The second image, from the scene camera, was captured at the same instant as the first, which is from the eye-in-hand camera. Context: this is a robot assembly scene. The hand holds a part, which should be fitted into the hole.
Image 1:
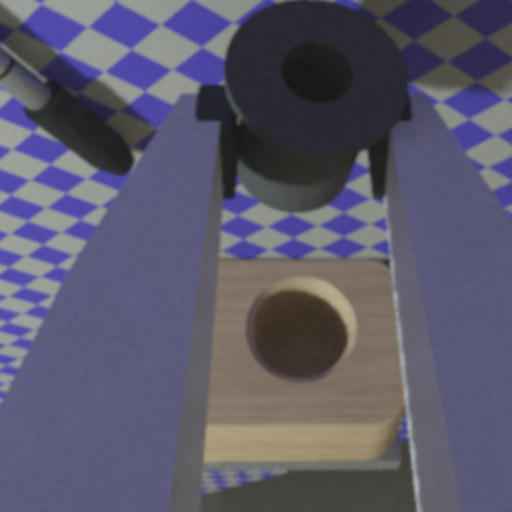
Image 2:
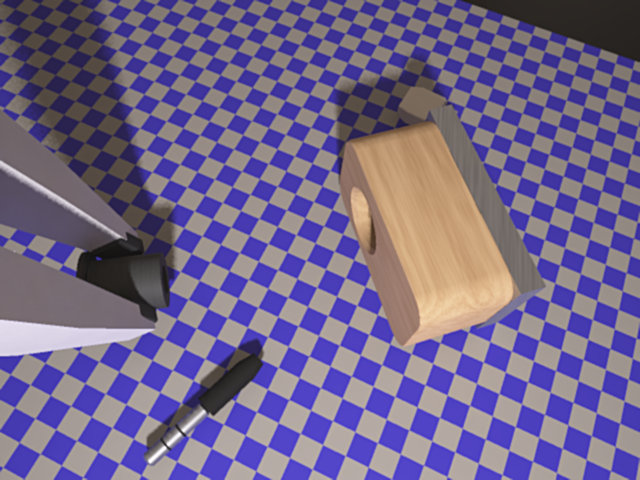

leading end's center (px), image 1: x=292, y=159
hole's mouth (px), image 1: x=301, y=327
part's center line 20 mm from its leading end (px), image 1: x=307, y=106
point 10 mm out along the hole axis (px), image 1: x=301, y=314
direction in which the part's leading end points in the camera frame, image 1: [-0.15, 0.50, 0.85]
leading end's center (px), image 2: x=165, y=279
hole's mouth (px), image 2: x=363, y=221
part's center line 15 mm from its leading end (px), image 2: x=128, y=284
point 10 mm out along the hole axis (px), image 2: x=342, y=226
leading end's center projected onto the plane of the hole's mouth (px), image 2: x=364, y=226
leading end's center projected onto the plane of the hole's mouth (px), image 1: x=292, y=326
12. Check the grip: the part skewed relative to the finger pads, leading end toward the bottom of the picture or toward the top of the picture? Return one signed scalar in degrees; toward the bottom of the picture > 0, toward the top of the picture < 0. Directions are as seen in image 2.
+8
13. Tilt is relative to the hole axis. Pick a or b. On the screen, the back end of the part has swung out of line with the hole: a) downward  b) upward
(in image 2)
b
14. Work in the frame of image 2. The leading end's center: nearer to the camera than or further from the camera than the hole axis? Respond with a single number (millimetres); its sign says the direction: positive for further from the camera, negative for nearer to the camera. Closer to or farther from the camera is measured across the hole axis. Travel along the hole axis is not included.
-1
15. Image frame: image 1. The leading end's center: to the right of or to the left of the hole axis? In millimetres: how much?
3 mm left
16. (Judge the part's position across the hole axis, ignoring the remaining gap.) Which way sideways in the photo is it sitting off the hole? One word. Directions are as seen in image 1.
left
